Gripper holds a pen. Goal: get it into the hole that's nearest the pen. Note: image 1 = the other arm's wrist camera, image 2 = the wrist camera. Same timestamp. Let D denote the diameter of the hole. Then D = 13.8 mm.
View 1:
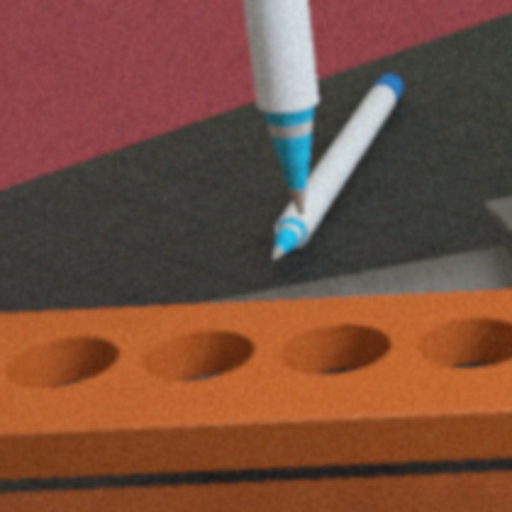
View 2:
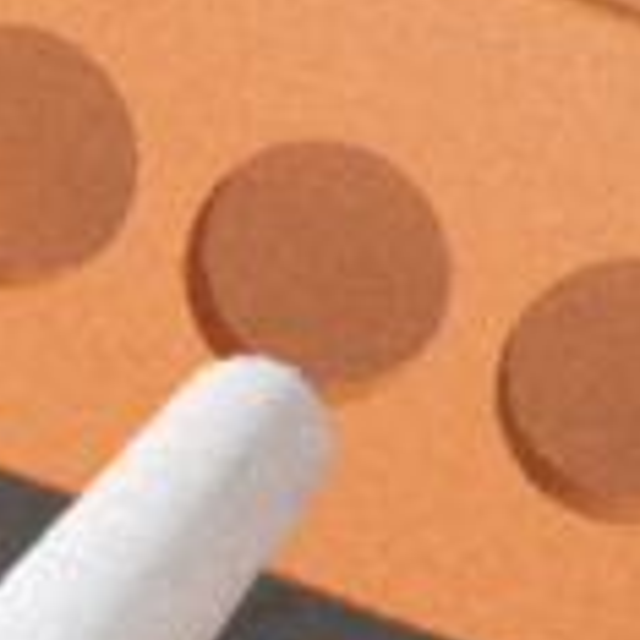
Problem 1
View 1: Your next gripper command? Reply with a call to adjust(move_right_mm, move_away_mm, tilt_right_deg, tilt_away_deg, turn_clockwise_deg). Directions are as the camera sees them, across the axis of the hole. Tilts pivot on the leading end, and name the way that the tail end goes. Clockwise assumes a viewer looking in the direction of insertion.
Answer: adjust(2.2, -1.3, 0, 0, 0)

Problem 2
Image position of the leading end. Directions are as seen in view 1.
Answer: [301, 214]

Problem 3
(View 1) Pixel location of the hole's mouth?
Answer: [335, 348]

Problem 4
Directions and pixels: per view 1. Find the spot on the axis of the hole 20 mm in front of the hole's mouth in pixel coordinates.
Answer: [317, 197]

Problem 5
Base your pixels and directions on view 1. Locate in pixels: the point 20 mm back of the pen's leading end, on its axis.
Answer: [281, 51]

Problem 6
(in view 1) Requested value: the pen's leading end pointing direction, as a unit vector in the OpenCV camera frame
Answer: [0.06, 0.91, 0.40]

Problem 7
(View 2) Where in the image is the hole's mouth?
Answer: [316, 274]

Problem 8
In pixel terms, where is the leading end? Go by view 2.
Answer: [300, 375]

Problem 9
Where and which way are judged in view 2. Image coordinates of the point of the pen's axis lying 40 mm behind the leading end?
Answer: [126, 593]

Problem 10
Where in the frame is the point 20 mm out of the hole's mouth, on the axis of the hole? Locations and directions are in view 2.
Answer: [250, 348]

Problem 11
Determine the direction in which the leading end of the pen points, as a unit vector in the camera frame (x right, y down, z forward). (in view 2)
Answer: [0.23, -0.28, 0.93]

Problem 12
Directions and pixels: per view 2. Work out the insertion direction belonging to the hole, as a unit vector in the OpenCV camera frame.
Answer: [0.23, -0.28, 0.93]

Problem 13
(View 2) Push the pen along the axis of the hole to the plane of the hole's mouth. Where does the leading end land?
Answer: [353, 308]

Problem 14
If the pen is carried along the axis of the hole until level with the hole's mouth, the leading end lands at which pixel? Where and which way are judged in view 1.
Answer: [317, 346]
